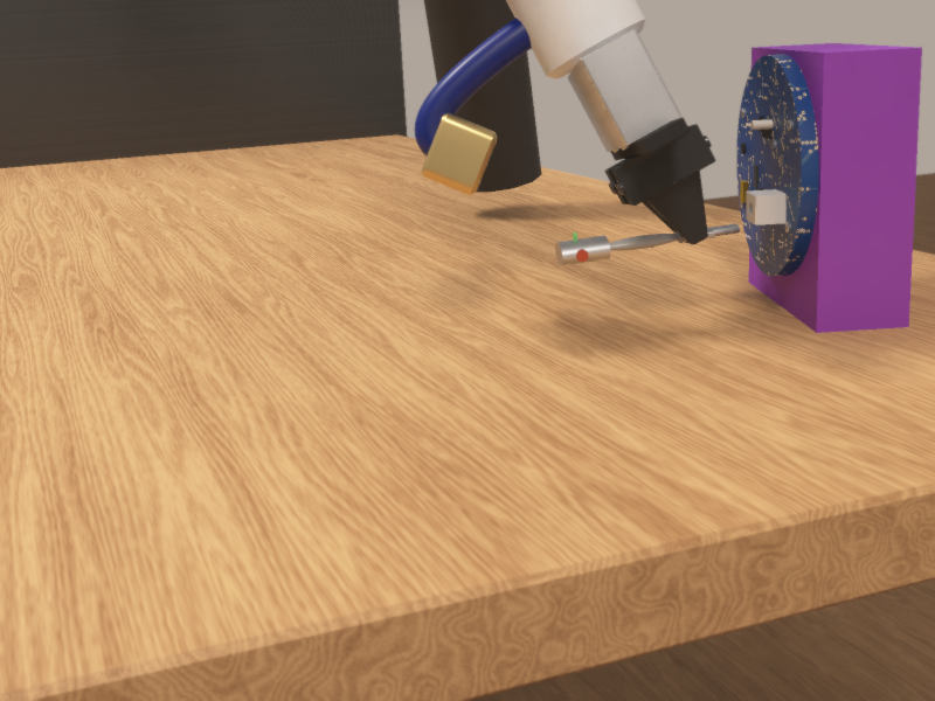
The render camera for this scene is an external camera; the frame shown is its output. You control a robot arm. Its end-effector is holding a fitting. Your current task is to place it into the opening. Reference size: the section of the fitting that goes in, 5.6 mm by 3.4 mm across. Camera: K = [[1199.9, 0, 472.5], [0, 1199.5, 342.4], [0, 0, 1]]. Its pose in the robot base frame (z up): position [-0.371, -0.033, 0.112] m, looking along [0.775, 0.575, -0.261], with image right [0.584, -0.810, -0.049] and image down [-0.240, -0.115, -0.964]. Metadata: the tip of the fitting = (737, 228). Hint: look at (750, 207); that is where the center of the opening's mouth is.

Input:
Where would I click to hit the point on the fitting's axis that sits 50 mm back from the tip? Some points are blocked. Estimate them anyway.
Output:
(622, 244)
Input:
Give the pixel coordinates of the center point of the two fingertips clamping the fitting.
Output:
(697, 240)
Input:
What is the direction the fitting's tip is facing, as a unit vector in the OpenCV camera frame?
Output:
[0.98, -0.15, 0.12]
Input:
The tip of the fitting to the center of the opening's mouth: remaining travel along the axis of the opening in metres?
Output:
0.0054 m
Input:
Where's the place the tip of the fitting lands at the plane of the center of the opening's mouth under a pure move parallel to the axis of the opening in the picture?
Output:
(750, 227)
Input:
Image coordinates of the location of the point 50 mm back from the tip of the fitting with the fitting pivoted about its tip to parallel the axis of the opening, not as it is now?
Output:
(619, 235)
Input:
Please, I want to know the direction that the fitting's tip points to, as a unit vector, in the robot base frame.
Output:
[0.70, -0.71, 0.07]
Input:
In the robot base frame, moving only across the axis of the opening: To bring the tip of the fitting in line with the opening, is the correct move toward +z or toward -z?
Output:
+z
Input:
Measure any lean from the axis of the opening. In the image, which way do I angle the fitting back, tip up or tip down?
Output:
Tip down
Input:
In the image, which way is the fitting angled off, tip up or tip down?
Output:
Tip up
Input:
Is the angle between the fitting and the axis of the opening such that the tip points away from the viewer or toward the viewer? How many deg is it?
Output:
Away, 5°
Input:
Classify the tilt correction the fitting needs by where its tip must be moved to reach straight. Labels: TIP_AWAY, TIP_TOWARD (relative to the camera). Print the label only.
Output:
TIP_TOWARD
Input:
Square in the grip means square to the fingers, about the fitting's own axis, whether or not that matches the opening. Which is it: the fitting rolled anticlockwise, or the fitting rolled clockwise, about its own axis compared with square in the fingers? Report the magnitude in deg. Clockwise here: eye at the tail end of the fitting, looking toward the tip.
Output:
Hard to tell from this view: probably between 47° clockwise and 6° clockwise. I'd look again from closer, or from another side.
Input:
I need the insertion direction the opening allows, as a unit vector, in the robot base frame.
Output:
[0.63, -0.78, 0.00]
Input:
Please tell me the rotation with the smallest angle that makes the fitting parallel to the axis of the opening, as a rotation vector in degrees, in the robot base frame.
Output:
[3, 2, -5]
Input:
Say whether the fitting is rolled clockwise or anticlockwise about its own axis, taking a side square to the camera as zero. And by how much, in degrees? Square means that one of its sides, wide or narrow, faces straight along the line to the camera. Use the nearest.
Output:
Unclear from this view: probably between 32° clockwise and 9° anticlockwise. I'd look again from closer, or from another side.
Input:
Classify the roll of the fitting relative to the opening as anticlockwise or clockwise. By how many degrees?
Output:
Hard to tell from this view: probably between 18° clockwise and 23° anticlockwise. I'd look again from closer, or from another side.
